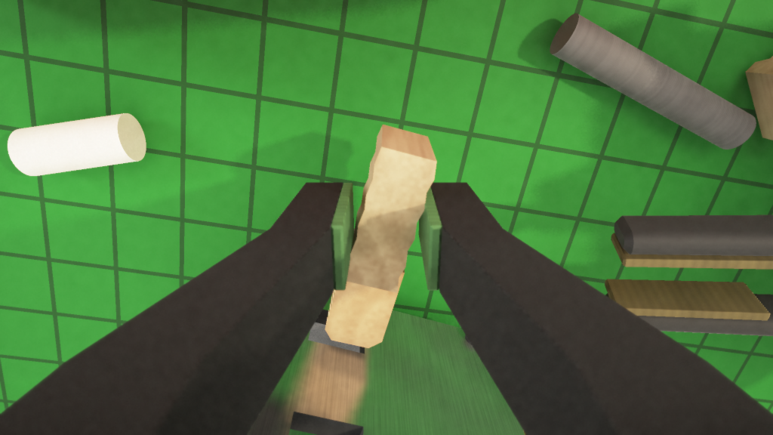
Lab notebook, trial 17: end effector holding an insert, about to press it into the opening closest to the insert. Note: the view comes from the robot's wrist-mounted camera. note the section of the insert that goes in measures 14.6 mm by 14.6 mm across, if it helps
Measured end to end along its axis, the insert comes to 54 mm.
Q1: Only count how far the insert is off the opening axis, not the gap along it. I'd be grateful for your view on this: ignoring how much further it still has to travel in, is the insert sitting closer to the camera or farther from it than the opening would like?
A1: closer
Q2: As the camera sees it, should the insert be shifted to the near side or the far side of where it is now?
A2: the far side
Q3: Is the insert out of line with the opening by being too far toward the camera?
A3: Yes
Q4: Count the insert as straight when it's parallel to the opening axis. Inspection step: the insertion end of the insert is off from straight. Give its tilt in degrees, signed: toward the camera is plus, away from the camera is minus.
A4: -2.3°
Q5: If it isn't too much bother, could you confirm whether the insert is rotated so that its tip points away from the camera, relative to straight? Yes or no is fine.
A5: Yes
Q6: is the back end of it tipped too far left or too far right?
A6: left
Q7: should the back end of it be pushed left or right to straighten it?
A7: right
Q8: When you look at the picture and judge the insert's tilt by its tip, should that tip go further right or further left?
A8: The tip should go further left.
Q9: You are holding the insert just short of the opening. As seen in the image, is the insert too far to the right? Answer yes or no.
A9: Yes
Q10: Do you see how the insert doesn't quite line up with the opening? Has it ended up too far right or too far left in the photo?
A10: It's ended up too far right.
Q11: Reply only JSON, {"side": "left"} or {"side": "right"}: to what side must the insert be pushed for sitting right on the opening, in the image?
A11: {"side": "left"}
